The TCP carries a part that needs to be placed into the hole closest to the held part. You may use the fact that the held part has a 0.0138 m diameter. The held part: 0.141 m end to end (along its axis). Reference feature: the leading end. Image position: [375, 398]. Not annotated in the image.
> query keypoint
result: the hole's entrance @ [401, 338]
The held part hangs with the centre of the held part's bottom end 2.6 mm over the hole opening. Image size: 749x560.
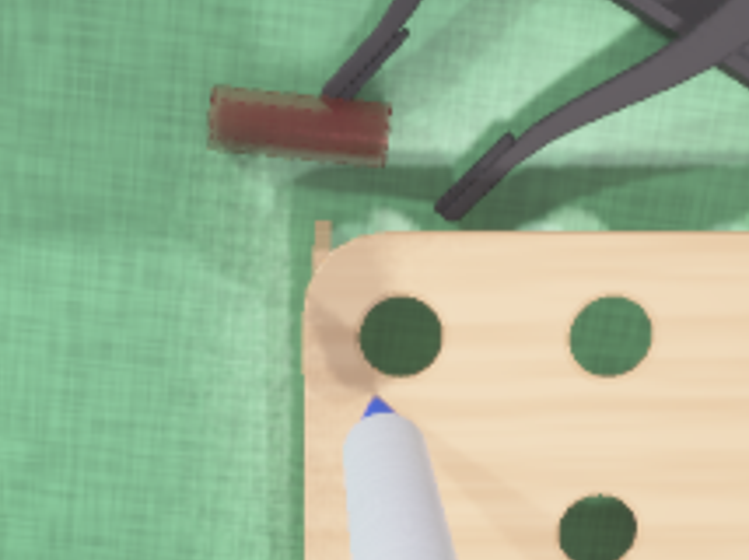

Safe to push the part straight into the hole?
No. Move the part 0.0048 m right and 0.0107 m toward the top of the picture. Then guide it straight in.
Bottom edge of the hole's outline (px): [400, 379]
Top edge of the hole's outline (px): [402, 296]
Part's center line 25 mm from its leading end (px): [383, 443]
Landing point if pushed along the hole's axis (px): [374, 394]
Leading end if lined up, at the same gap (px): [402, 341]
